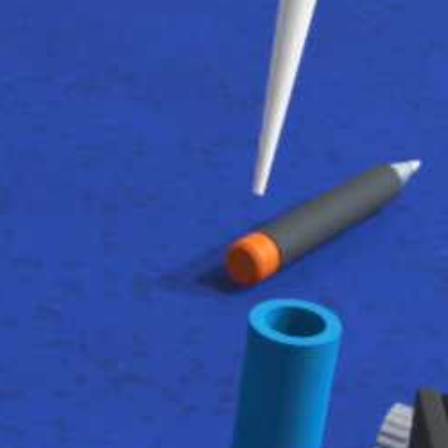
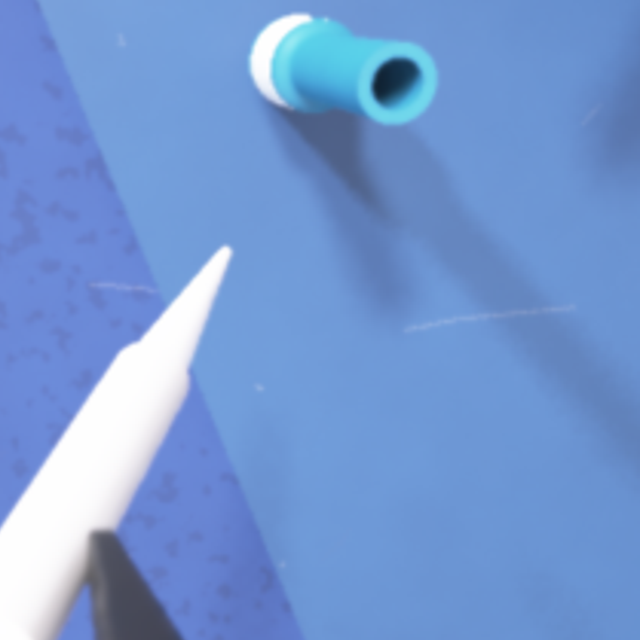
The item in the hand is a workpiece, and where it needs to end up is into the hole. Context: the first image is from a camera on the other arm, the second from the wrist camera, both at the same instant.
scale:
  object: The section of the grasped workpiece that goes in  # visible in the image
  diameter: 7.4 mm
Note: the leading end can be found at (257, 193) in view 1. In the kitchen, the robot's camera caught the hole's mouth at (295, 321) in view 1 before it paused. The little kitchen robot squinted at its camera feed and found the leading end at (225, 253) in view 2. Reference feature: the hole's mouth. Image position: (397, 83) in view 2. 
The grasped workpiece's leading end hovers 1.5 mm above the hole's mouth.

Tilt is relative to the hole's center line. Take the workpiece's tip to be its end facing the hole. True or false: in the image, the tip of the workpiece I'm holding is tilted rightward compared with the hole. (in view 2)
True

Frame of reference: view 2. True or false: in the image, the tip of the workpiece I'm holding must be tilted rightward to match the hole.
False

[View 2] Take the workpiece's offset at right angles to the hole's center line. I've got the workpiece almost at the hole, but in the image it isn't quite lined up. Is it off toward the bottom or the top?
bottom

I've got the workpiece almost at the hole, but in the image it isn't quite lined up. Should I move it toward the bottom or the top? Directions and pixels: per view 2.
top

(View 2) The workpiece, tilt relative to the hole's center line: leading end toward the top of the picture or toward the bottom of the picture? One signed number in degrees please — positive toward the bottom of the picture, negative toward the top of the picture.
-8.0

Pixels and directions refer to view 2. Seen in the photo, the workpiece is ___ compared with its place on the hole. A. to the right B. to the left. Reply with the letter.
B

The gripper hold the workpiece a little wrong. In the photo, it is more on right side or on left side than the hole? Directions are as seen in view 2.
Left side
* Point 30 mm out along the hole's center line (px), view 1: (332, 88)
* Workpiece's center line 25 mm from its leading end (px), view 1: (294, 15)
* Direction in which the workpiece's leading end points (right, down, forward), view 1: [-0.19, 0.95, 0.24]
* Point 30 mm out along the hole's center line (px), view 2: (466, 98)
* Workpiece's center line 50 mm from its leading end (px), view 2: (147, 383)
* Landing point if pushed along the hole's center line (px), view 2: (224, 251)
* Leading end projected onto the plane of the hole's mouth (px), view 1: (256, 202)

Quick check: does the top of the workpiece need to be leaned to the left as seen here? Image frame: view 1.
Yes.
